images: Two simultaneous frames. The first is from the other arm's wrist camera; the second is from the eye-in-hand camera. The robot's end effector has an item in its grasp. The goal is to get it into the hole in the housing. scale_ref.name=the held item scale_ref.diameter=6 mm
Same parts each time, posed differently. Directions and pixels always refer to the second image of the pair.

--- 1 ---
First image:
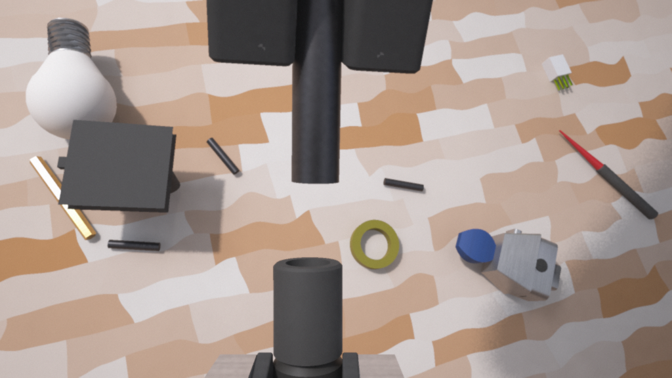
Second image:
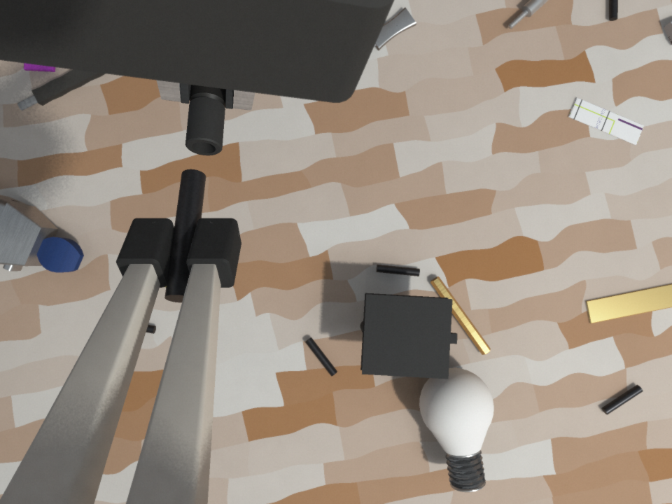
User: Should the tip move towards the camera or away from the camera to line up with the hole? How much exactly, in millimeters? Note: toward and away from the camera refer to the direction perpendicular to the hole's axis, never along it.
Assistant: away, 6.6 mm
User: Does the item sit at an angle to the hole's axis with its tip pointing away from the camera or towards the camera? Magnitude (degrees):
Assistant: away, 6 deg
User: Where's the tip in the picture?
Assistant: (193, 175)

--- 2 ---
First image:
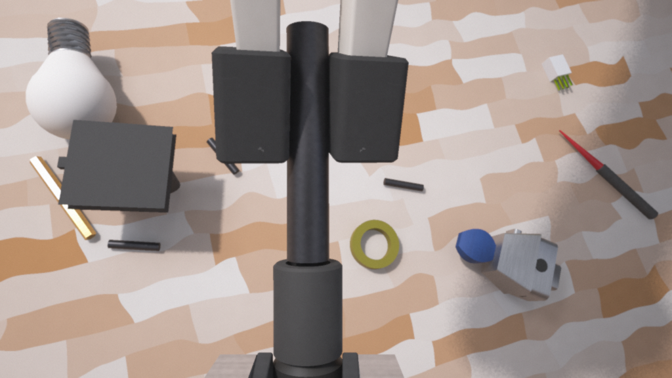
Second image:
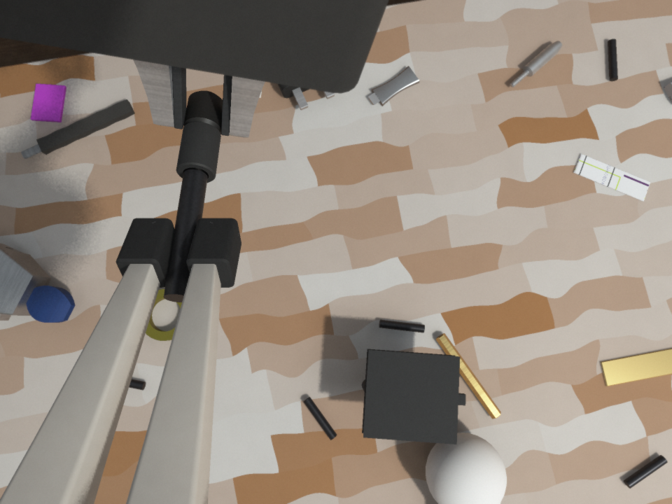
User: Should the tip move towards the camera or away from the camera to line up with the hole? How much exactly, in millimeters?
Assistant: away, 0.1 mm
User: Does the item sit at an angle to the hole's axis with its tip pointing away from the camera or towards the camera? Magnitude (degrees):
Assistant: 0 deg
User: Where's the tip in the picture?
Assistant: (195, 175)

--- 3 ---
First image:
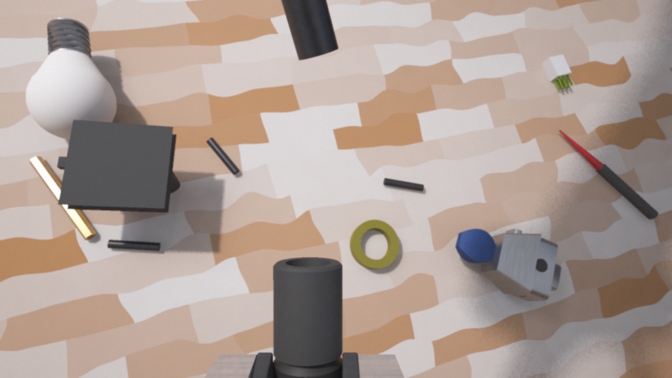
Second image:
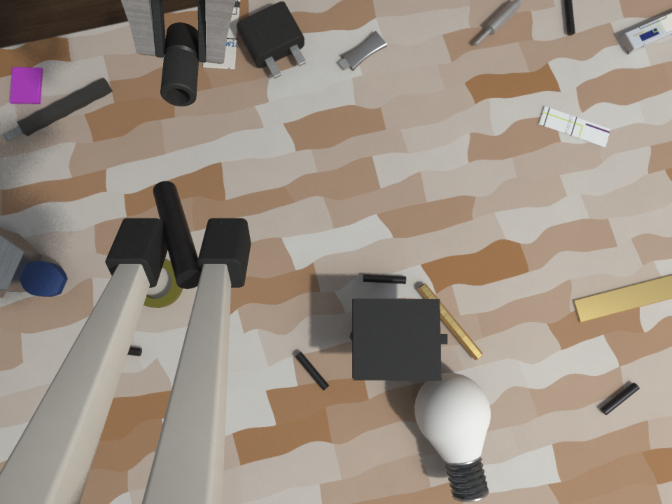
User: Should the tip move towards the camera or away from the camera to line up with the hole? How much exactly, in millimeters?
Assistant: towards, 1.2 mm
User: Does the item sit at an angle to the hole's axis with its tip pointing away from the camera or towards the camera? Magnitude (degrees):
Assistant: away, 25 deg
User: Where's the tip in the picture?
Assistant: (164, 190)

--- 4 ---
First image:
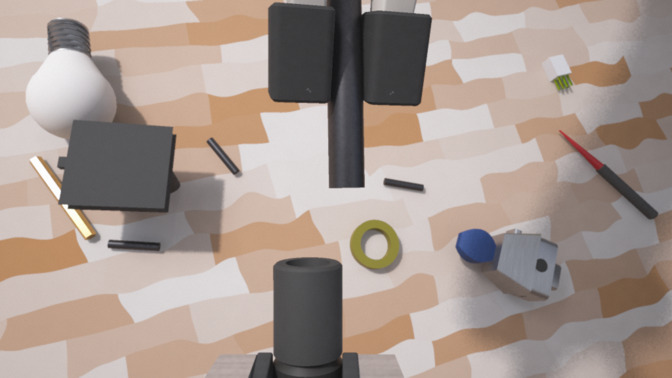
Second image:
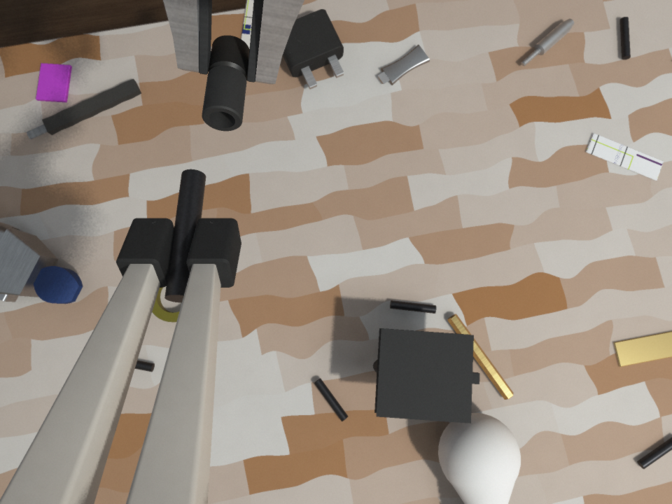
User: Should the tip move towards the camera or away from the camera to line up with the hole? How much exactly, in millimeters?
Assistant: towards, 10.7 mm
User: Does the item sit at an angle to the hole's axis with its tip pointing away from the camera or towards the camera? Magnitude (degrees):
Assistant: 0 deg
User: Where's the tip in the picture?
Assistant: (193, 175)
